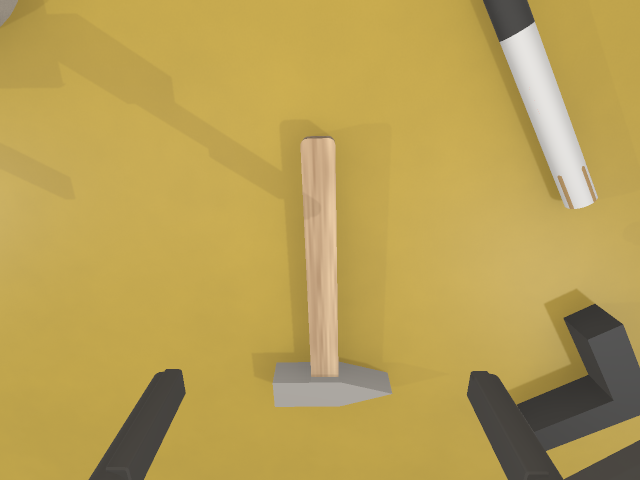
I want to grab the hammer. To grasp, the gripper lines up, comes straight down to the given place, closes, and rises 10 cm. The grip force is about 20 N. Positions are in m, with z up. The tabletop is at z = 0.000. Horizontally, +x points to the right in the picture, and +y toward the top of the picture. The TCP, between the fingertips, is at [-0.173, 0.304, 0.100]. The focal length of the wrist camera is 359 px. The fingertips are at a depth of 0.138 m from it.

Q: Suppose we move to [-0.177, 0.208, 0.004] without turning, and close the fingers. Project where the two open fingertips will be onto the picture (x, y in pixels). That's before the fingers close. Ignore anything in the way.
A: [245, 391] and [394, 392]

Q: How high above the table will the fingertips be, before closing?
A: 0.004 m

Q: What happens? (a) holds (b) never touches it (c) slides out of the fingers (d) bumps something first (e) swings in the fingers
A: c

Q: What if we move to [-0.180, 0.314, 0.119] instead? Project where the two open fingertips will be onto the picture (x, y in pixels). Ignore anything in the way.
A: [137, 398] and [472, 400]

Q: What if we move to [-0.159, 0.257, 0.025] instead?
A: [261, 354] and [435, 355]
